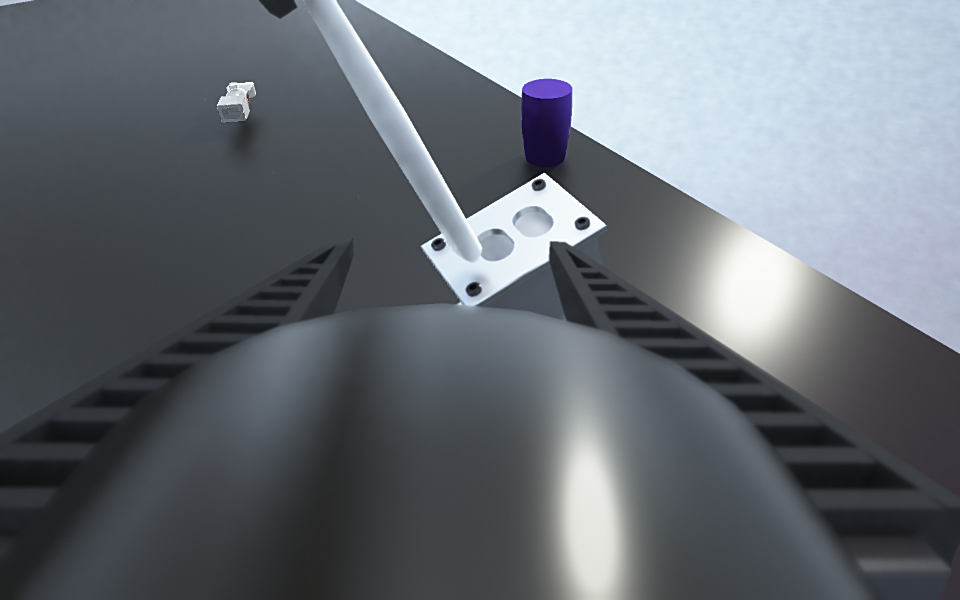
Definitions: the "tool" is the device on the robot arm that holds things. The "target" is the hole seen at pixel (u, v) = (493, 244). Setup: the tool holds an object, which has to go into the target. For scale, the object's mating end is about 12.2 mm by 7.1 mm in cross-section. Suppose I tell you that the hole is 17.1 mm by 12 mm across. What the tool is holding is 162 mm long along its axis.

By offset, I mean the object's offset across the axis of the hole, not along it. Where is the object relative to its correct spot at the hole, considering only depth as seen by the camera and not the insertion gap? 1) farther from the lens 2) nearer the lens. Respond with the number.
2
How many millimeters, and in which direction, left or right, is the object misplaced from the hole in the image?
8.5 mm, left
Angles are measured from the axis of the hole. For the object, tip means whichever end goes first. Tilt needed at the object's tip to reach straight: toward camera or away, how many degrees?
Toward, 6°
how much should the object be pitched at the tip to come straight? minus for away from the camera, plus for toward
+6°
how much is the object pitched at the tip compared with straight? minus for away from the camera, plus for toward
-6°
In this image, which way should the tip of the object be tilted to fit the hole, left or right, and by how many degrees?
Left, 5 degrees
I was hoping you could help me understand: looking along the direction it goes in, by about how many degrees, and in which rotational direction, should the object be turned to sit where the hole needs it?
11° clockwise
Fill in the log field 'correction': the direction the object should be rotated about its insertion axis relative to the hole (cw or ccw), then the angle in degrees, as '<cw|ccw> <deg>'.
cw 11
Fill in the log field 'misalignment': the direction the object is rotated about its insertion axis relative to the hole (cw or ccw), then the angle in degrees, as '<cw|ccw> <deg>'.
ccw 11
